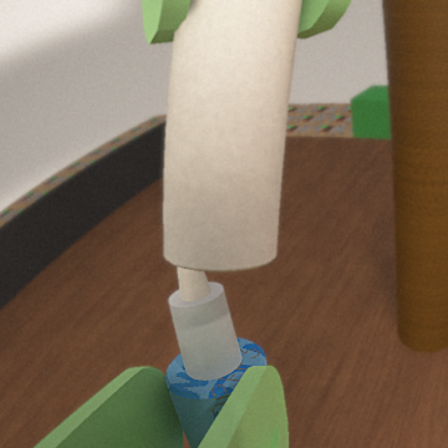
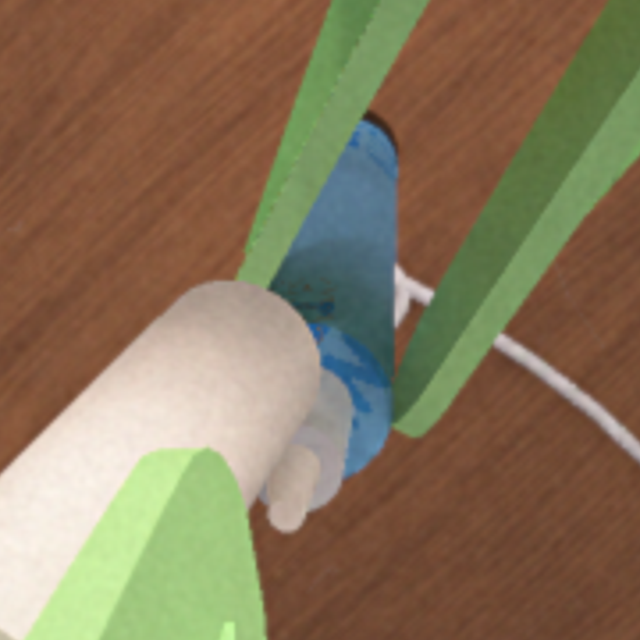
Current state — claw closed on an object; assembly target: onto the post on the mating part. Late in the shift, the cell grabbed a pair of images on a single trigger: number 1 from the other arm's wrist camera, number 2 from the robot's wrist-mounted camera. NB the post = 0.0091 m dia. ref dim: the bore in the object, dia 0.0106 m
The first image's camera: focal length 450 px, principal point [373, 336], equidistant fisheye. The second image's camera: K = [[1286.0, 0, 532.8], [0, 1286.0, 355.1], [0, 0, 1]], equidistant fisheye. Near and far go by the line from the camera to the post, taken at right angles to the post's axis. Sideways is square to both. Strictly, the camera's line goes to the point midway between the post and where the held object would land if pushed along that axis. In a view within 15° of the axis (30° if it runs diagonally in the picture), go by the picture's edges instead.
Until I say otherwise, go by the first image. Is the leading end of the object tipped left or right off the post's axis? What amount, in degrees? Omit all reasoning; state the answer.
11° left
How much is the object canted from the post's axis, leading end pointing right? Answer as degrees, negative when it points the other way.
-11
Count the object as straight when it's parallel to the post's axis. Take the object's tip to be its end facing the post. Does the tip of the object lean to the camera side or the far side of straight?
It leans to the camera side, by 2°.
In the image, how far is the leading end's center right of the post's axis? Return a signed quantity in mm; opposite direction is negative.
4.0
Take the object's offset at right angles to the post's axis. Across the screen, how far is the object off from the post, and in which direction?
4.0 mm to the right
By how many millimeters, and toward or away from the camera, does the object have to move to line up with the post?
13.1 mm away from the camera.
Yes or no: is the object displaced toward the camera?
Yes
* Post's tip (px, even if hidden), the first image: [184, 241]
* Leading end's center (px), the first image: [220, 254]
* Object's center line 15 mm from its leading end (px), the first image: [226, 115]
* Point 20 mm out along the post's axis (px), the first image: [159, 95]
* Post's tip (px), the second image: [286, 516]
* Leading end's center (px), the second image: [238, 361]
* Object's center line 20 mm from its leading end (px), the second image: [134, 491]
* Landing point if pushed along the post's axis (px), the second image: [240, 354]
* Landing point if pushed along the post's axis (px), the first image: [222, 266]
